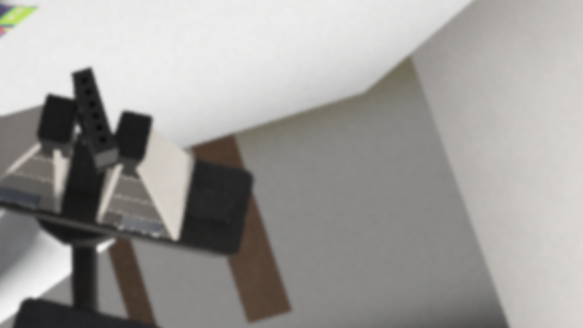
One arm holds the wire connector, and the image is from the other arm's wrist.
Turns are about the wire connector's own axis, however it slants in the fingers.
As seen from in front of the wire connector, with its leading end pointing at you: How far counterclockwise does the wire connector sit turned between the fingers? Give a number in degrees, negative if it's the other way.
29

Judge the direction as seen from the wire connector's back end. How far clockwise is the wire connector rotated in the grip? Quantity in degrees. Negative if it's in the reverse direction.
29
